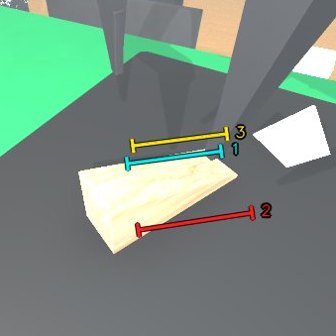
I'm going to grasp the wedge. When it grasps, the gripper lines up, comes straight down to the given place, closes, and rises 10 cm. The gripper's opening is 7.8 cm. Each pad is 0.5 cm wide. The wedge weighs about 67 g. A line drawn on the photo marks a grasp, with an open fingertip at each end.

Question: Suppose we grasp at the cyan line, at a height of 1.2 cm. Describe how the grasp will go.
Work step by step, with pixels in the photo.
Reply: Open fingertips: (127, 163) and (221, 151)
Way in: clear.
The fingers overlap it by 0.5 cm from their tips.
They meet a corner or a slope.
That's too steep for friction to hold.
Answer: It slips out of the fingers as they lift.
